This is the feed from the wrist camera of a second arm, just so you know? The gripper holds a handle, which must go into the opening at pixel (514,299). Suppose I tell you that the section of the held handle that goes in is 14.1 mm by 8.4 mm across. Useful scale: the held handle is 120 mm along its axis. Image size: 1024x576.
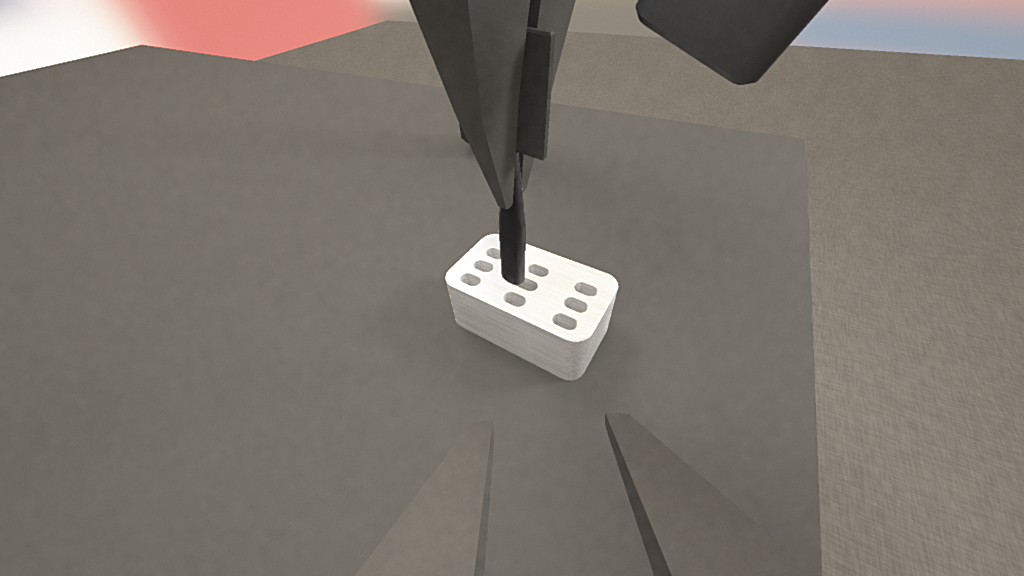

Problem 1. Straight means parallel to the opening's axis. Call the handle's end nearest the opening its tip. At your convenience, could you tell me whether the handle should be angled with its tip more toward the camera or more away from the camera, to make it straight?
Toward

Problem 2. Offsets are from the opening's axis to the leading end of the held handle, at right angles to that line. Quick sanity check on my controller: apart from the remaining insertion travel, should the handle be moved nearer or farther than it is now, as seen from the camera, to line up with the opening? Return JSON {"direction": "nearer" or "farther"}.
{"direction": "farther"}

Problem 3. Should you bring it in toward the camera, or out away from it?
Out away from it

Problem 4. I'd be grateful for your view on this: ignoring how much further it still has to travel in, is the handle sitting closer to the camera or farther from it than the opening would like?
closer
